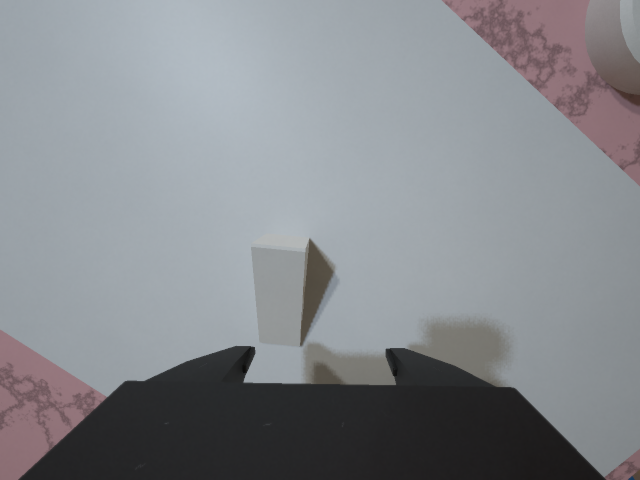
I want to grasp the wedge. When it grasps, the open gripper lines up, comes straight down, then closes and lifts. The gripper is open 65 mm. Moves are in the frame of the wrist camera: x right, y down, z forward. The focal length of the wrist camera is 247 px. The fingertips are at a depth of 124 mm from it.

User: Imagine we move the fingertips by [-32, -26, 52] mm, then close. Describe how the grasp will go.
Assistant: It's held firmly, and lifts cleanly.

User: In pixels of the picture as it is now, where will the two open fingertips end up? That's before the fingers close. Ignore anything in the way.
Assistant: [229, 280] and [320, 281]

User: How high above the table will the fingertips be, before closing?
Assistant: 7 mm

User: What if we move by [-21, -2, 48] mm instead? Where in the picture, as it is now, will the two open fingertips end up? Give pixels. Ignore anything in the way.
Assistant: [243, 317] and [336, 318]

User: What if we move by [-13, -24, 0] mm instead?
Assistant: [229, 302] and [359, 303]

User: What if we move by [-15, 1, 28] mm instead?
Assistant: [242, 331] and [347, 332]
